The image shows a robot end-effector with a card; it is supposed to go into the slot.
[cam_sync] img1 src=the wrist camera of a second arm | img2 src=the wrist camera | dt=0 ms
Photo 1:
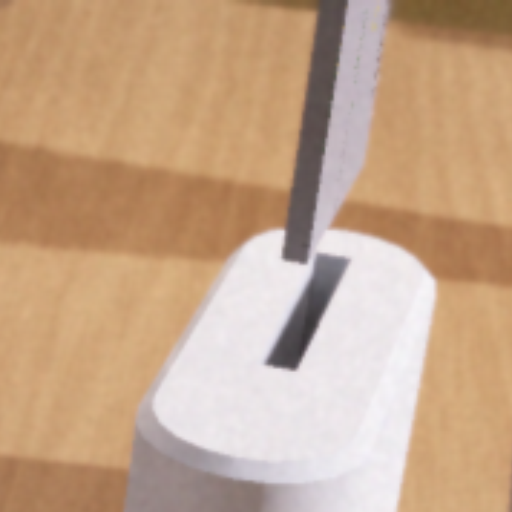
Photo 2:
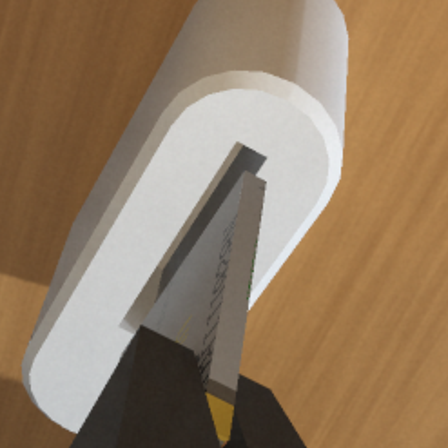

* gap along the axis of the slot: 7.3 mm
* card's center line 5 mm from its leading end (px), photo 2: (181,305)
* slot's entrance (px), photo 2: (187,247)
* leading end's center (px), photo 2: (188,272)
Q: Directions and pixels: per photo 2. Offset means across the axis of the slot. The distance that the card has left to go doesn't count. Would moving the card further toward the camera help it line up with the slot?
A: No
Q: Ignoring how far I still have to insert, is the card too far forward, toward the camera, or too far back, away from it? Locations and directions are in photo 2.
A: It's too far forward.
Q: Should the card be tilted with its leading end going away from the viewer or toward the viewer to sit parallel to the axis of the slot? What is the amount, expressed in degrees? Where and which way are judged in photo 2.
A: 0.0 degrees
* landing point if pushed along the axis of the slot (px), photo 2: (198,228)
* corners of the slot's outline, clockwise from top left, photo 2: (236,141), (267,157), (145,340), (118,326)
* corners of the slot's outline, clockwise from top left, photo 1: (315,251), (352,258), (296,371), (255,363)
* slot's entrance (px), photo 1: (306,308)
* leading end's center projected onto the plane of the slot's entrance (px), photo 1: (310,296)
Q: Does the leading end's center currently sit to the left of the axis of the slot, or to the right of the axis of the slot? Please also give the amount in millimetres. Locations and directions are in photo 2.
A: right, 0.6 mm
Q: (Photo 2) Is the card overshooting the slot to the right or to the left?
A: right
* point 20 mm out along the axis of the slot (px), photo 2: (157,381)
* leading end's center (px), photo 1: (323,211)
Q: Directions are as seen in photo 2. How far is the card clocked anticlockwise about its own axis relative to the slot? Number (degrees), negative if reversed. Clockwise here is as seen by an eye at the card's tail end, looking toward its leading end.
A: -0.5
